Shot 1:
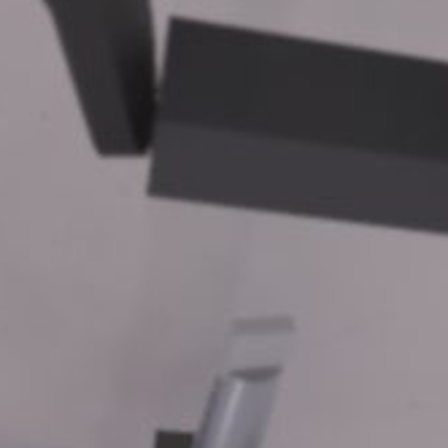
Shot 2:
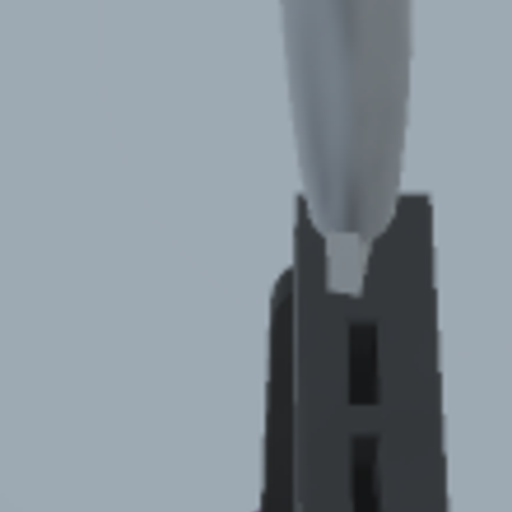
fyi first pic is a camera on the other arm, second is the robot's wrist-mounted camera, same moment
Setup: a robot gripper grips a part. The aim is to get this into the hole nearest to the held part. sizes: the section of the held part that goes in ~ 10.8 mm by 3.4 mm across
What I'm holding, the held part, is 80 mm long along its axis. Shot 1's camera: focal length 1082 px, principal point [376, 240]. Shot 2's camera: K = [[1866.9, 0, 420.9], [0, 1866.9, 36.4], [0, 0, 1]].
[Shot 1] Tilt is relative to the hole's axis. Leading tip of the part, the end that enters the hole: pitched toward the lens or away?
Away
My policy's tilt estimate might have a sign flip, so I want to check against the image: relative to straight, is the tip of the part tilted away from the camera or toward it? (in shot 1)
The tip is tilted away from the camera.
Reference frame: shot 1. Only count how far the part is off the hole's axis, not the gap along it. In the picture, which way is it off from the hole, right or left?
left
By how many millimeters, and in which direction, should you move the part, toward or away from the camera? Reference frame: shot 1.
4.2 mm away from the camera
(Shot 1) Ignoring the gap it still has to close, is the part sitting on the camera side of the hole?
Yes
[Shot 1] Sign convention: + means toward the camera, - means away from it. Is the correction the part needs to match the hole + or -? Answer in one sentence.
The correction is -.
